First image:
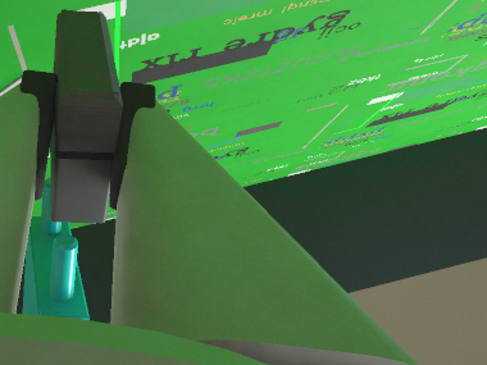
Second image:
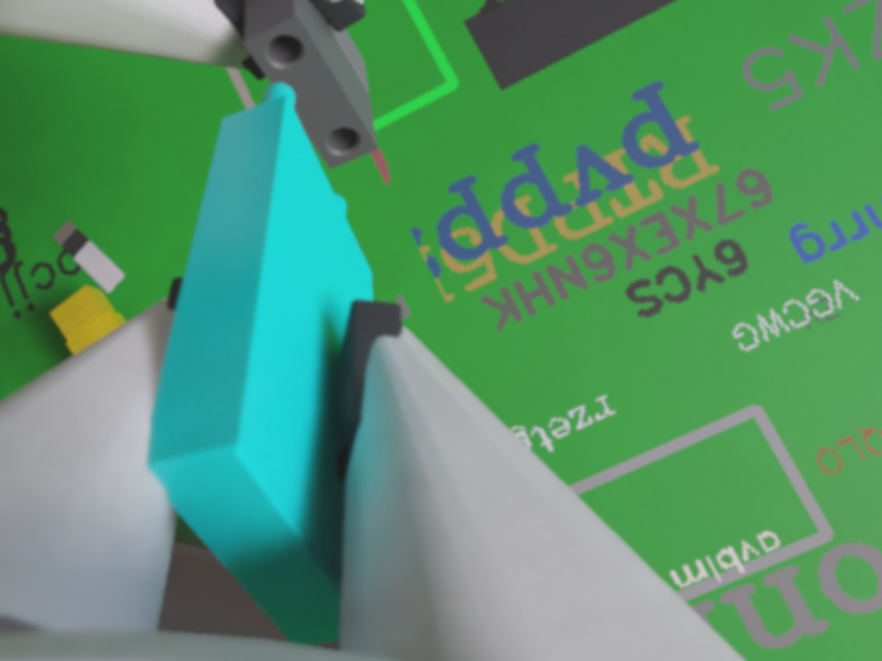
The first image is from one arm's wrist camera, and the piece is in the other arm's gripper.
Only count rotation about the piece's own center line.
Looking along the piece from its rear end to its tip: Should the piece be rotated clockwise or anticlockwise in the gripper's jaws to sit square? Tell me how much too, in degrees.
clockwise, 30°

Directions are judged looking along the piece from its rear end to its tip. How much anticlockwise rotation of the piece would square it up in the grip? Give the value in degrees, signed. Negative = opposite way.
-30

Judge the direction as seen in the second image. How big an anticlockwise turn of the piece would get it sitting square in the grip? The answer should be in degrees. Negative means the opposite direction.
-30

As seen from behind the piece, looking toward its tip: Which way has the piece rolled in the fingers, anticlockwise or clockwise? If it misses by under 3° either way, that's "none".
anticlockwise
